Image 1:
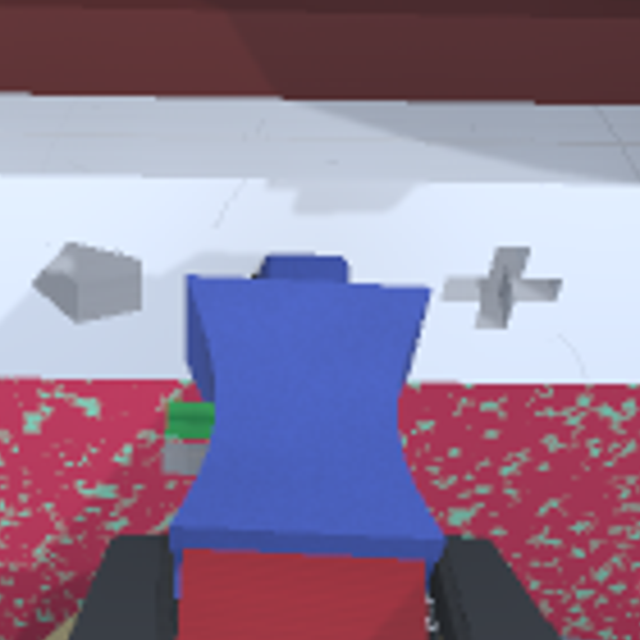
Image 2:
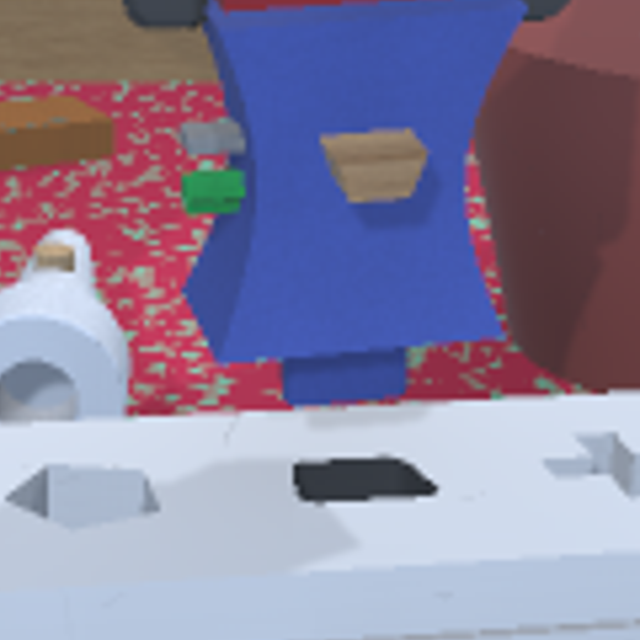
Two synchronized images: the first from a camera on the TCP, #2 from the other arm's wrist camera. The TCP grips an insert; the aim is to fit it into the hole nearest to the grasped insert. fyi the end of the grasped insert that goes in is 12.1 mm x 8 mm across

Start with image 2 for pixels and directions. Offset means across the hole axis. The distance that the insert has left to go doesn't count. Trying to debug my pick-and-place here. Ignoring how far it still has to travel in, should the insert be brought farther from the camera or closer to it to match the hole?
Closer
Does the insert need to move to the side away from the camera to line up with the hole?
No
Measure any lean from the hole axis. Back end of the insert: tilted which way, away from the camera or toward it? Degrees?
Toward the camera, 6°
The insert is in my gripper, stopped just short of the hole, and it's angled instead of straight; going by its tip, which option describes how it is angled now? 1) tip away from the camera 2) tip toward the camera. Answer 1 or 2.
1
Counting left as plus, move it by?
-2.6 mm
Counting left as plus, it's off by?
2.6 mm
